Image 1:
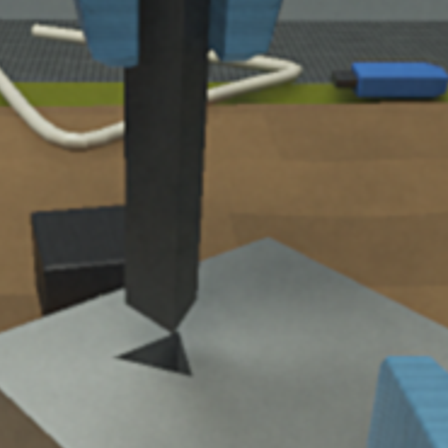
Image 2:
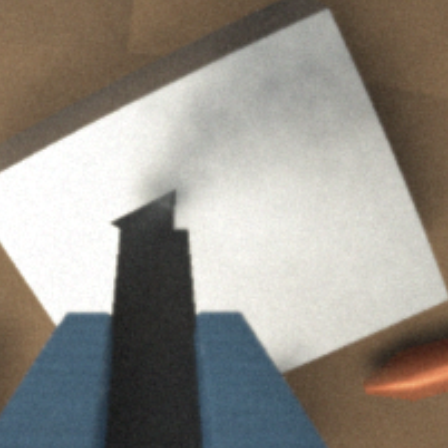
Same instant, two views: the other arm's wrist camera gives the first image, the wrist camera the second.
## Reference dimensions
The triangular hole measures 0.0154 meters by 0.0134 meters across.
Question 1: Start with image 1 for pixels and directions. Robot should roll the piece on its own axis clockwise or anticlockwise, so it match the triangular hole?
anticlockwise

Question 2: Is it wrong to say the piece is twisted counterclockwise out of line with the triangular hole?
Yes

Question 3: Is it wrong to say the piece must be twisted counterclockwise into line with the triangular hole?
No
